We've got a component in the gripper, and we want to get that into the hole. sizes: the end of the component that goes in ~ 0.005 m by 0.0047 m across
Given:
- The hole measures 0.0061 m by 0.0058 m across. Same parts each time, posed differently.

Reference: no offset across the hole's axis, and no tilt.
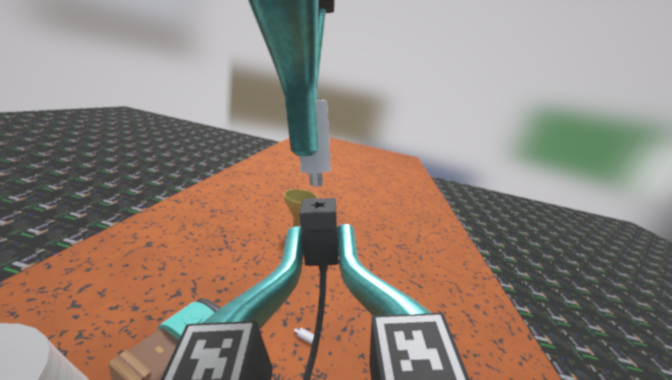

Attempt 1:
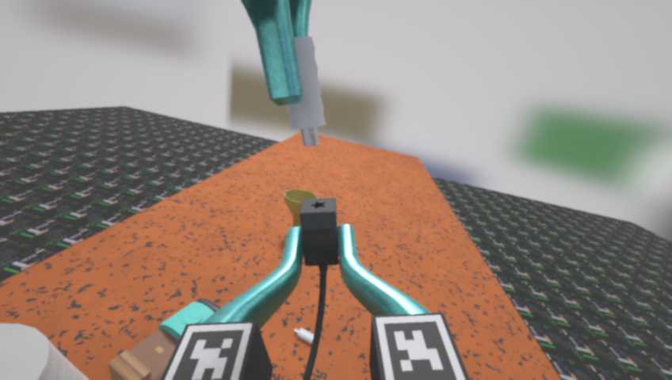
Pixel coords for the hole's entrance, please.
(318, 204)
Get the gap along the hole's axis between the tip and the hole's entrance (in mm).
24.1

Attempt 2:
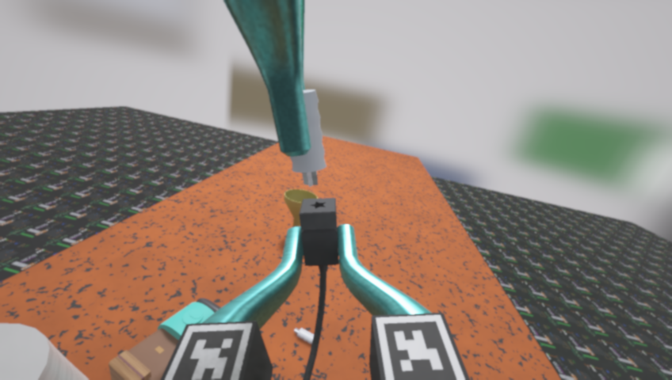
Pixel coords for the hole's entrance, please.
(318, 204)
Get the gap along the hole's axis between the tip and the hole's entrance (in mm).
11.1
